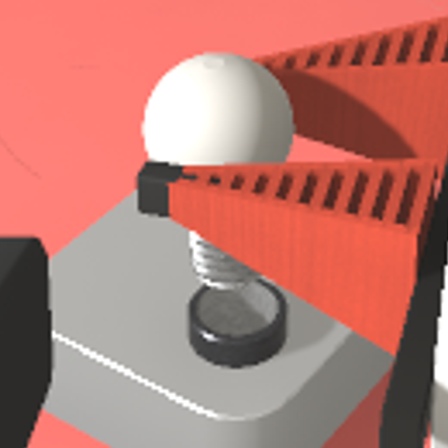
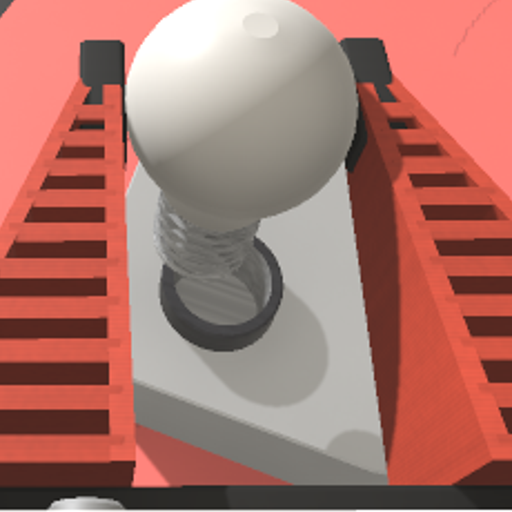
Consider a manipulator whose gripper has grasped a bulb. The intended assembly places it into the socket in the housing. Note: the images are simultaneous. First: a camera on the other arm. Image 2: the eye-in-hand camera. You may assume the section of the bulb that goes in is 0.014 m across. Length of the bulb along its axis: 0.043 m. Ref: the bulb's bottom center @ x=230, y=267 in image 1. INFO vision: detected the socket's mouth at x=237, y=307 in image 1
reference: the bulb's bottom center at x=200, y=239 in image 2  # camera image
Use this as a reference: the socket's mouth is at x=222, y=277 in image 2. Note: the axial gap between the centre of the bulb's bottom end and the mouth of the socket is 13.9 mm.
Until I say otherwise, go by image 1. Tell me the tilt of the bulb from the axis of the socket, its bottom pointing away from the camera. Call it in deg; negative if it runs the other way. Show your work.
Bottom at x=230, y=267
30 mm back along its center line: x=219, y=127
If it were straight, that would be at x=229, y=134
The difference has a component of 7.1 px away from the camera
At about 3.43 px/mm, that's 7.1 / 3.43 = 2.1 mm
Its upper end leans asin(2.1 / 30) = 4° that way, so its bottom points toward the camera
=> -4
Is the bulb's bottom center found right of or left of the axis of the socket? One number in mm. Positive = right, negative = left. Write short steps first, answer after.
Bottom at x=230, y=267, socket at x=237, y=307
Gap along the axis ≈ 13.9 mm
Pushed straight in, it lands at x=231, y=324
Its miss has a component of 6.4 px left
Scale that way ≈ 5.35 px/mm
Offset = 6.4 / 5.35 = 1.2 mm
=> -1.2
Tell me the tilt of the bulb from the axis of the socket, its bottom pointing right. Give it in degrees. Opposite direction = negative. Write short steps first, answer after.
Bottom at x=230, y=267
30 mm back along its center line: x=219, y=127
If it were straight, that would be at x=229, y=134
The difference has a component of 10.4 px left
At about 5.82 px/mm, that's 10.4 / 5.82 = 1.8 mm
Its upper end leans asin(1.8 / 30) = 3° that way, so its bottom points right
=> +3
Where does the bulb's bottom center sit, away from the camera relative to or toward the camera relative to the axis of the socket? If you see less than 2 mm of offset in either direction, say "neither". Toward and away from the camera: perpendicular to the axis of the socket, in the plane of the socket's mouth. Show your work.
Image 1: bottom at x=230, y=267, socket at x=237, y=307
Image 2: bottom at x=200, y=239, socket at x=222, y=277
Let g be the gap along the axis, d the offset away from image 1's camera, and s the offset to the right in image 1
s ≈ -1.2 mm
In image 1 it looks 7.1 mm out along the axis: 0.74 g + 0.67 d = 7.1
In image 2 it looks -4.5 mm across the axis (right is positive): 0.8 d + 0.6 s = -4.5
Solving: g = 13.9 mm, d = -4.7 mm
=> toward
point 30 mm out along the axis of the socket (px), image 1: x=236, y=181
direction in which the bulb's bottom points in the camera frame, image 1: [0.03, 0.89, 0.46]
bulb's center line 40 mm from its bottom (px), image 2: x=255, y=44
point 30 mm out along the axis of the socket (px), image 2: x=251, y=181
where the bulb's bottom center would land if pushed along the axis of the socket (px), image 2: x=191, y=278
